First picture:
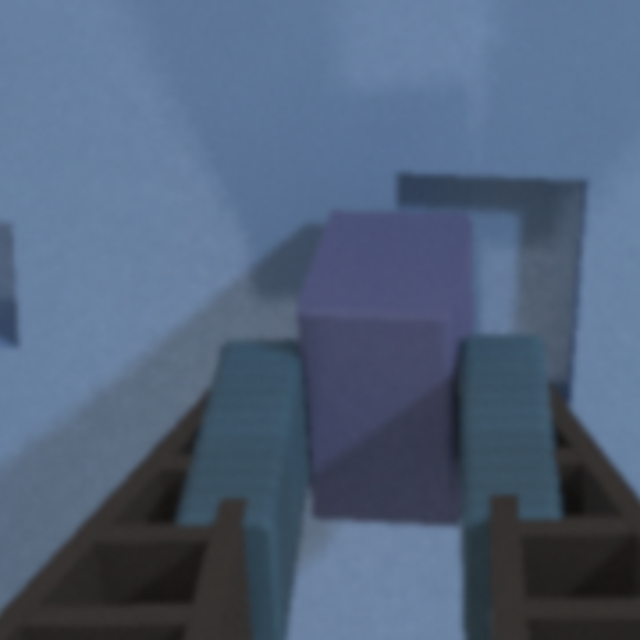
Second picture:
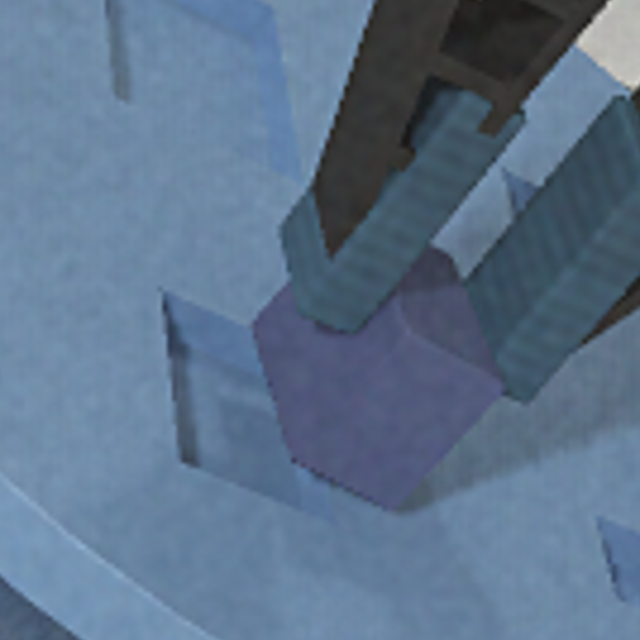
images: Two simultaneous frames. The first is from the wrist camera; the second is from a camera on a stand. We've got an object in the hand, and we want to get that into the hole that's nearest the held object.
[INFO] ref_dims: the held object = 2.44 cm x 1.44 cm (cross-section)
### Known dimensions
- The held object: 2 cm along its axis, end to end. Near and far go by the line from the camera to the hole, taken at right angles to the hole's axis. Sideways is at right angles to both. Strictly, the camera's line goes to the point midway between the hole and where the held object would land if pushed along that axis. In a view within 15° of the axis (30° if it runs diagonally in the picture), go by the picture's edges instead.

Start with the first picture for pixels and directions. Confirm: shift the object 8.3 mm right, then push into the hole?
No. Tilt the object's back end 6° right and 4° toward the camera, pivoting on its leading end. Roll it 4° clockwise, as seen from its back end. Then make that move, and push it straight in.

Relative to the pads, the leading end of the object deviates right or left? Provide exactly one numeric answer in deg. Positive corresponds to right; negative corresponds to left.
+6
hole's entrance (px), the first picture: (485, 305)
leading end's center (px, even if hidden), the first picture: (406, 312)
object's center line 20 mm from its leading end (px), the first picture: (378, 423)
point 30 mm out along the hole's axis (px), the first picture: (490, 460)
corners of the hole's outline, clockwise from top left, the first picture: (396, 172), (588, 180), (569, 430), (388, 423)
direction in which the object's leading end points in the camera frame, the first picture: [0.13, -0.42, 0.90]
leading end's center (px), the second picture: (317, 419)
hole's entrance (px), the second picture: (246, 404)
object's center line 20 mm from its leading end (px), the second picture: (431, 292)
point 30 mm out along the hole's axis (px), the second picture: (397, 207)
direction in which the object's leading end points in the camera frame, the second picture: [-0.61, 0.66, 0.43]
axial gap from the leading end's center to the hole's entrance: 1.6 mm
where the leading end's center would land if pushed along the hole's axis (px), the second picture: (309, 429)
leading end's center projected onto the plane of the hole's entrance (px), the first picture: (406, 304)

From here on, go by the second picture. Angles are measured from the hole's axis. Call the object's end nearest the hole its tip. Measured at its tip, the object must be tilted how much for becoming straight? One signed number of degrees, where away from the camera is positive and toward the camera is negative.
+7°

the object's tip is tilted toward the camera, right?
yes
